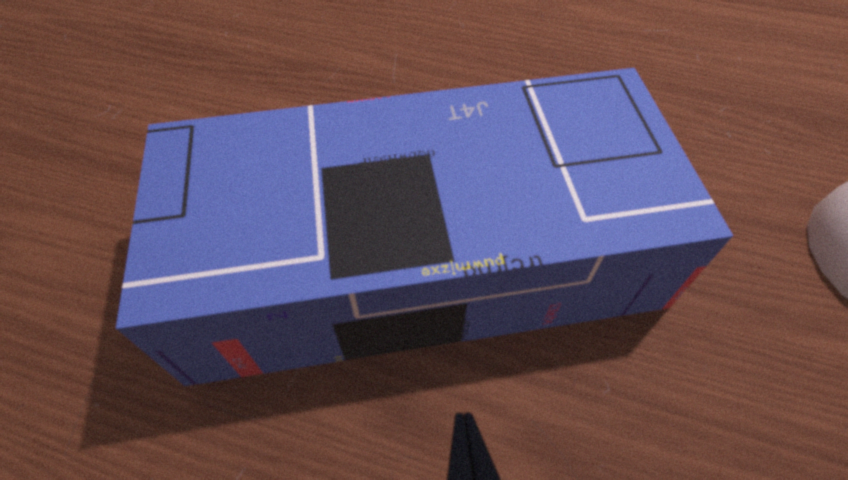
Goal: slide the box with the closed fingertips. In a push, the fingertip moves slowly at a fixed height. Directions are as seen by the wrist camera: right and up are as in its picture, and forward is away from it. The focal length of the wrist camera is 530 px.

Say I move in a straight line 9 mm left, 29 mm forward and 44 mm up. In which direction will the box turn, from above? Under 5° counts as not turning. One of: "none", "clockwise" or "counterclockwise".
none

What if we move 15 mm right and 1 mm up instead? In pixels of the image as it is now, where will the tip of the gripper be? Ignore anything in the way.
[523, 417]
